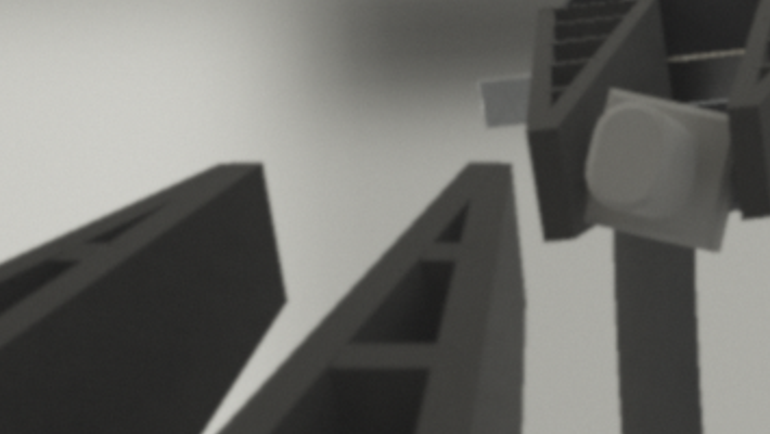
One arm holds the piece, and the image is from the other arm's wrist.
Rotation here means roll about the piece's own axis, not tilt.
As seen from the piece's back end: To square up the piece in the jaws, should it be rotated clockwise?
yes
